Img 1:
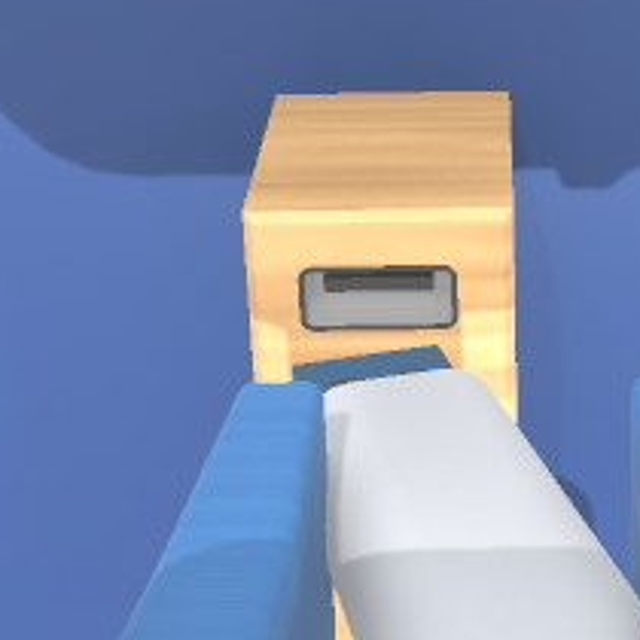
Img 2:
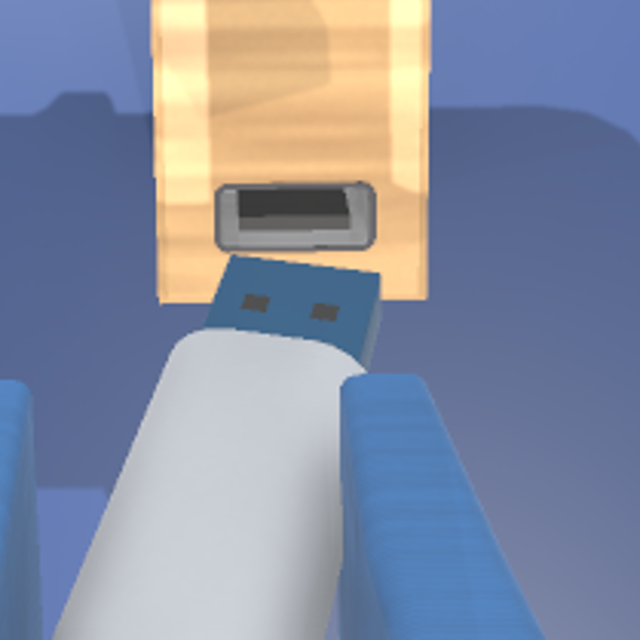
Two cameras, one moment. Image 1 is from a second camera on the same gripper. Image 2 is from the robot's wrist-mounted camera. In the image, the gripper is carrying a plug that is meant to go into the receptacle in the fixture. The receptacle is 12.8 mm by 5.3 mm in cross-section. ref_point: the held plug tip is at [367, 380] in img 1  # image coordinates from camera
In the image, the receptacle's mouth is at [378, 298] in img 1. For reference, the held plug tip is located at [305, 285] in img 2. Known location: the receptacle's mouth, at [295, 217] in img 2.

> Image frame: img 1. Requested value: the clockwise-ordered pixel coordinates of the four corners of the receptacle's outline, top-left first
[303, 272], [450, 270], [452, 323], [306, 326]
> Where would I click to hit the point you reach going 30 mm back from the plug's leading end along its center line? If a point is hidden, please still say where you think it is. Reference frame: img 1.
[458, 556]
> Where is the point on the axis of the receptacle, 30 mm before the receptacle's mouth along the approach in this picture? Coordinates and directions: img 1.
[351, 527]
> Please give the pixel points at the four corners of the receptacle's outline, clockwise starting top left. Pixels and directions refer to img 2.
[220, 189], [369, 187], [369, 244], [221, 247]
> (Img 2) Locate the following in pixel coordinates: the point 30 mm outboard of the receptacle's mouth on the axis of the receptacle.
[321, 396]
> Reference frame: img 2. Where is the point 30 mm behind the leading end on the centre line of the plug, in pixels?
[209, 582]
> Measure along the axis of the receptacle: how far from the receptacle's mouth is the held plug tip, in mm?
12.6 mm
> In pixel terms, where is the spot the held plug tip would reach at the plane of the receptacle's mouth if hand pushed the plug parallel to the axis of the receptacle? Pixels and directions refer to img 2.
[296, 219]
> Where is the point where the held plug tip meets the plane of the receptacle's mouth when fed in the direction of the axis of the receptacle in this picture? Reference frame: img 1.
[377, 296]
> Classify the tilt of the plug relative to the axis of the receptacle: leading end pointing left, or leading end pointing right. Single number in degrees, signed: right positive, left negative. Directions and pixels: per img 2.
+16.7
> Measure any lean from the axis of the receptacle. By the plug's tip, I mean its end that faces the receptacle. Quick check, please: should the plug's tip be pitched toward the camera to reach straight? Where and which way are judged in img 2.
No
